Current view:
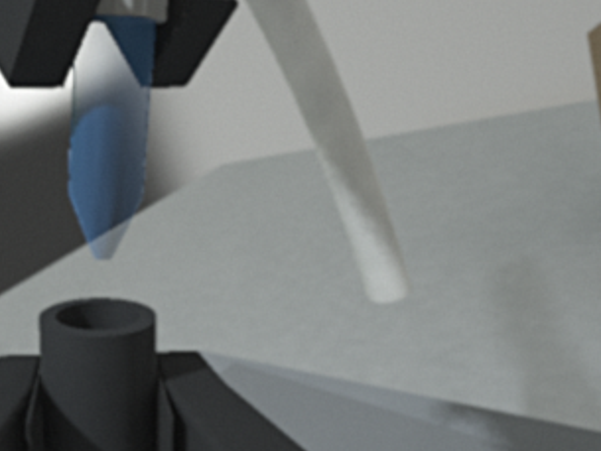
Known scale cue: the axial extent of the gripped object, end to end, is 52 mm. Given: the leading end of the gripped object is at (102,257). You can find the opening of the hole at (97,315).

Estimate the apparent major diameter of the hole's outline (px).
85

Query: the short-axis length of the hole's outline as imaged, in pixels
28

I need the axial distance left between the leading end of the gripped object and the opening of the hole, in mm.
11.6

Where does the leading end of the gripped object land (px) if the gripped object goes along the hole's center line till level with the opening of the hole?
(103,317)

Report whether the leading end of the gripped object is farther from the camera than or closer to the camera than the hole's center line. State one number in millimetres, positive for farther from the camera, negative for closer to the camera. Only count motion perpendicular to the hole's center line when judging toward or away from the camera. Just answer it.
-1.6

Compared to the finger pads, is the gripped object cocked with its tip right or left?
Left

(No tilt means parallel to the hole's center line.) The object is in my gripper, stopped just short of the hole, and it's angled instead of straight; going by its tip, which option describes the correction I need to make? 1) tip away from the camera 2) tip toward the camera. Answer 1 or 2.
2

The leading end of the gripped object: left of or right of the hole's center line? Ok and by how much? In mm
1.2 mm right

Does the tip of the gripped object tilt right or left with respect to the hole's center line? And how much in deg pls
4° left
